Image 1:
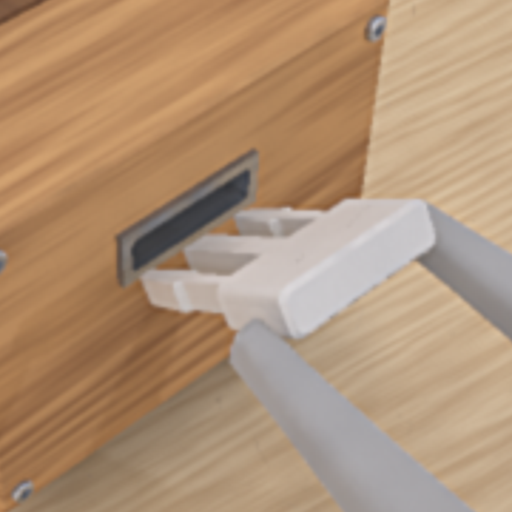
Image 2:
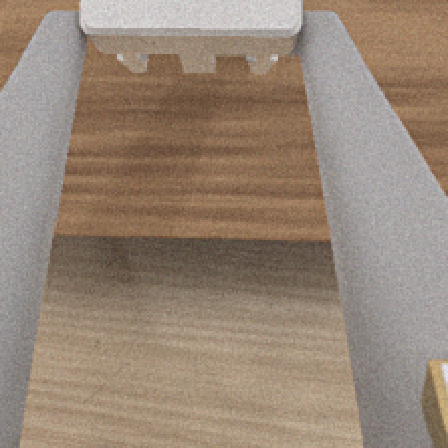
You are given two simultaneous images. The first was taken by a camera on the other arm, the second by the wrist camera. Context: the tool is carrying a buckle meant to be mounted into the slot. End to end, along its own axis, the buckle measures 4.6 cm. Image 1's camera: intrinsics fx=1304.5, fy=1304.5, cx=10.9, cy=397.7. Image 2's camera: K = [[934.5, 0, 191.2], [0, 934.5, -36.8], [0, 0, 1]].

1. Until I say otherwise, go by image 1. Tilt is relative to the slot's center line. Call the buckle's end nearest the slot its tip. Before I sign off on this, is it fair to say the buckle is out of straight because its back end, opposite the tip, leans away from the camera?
No
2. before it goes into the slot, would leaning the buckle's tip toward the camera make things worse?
no
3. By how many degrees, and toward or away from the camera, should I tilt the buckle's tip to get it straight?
26 degrees, toward the camera.
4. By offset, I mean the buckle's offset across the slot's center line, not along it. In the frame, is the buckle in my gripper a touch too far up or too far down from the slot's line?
down
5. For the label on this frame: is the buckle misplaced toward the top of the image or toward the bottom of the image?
Bottom
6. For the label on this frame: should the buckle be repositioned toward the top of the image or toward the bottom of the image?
Top
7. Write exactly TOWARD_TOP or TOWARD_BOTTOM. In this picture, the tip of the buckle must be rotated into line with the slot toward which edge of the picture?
TOWARD_TOP
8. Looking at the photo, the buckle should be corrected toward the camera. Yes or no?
Yes
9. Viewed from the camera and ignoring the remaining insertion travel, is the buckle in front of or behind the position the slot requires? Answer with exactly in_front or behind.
behind
